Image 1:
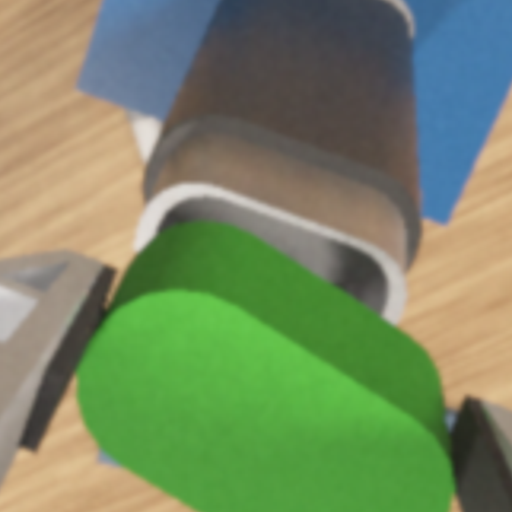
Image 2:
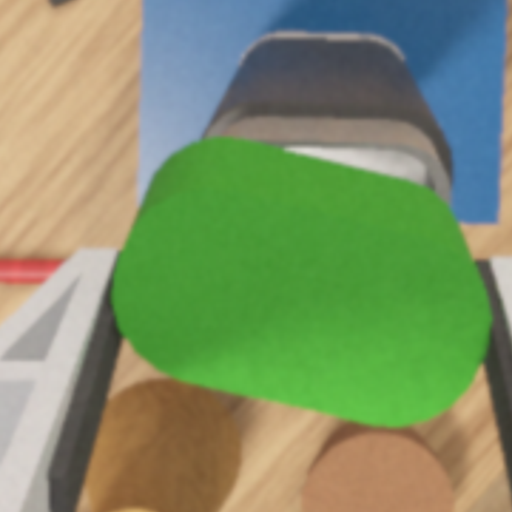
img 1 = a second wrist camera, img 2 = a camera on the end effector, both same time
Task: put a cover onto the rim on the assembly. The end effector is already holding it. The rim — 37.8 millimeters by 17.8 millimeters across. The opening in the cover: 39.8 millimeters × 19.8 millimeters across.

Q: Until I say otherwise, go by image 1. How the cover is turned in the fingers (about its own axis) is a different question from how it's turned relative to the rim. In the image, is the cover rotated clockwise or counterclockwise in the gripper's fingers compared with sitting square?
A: clockwise
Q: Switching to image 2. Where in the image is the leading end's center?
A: (302, 240)
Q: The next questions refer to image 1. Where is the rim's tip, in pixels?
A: (270, 271)
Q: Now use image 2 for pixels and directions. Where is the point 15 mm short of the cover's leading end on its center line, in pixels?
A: (303, 286)
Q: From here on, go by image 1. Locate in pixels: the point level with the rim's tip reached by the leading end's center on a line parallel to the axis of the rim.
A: (291, 277)
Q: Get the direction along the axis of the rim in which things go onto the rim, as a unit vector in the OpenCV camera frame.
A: [0.08, -0.42, 0.91]
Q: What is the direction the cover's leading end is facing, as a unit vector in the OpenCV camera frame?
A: [0.07, -0.34, 0.94]
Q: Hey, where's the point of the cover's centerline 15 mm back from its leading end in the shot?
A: (270, 413)
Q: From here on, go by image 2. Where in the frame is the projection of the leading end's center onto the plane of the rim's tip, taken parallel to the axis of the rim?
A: (304, 201)
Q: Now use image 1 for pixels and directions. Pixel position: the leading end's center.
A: (279, 355)
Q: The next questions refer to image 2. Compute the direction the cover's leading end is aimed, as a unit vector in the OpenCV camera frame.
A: [-0.03, -0.13, 0.99]
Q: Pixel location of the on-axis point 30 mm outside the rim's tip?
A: (325, 260)
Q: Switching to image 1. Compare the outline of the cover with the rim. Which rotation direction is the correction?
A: Counterclockwise
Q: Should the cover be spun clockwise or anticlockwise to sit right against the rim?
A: anticlockwise
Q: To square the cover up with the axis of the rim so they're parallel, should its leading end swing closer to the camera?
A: yes
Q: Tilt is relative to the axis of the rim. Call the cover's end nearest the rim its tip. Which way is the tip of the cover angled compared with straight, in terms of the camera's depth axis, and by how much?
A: Away from the camera, 4.7°
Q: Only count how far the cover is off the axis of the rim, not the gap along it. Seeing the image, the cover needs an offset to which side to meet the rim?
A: The left
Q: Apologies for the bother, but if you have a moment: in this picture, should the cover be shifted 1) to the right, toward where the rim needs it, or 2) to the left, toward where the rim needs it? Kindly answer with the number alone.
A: 2
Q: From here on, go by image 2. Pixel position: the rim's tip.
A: (324, 200)
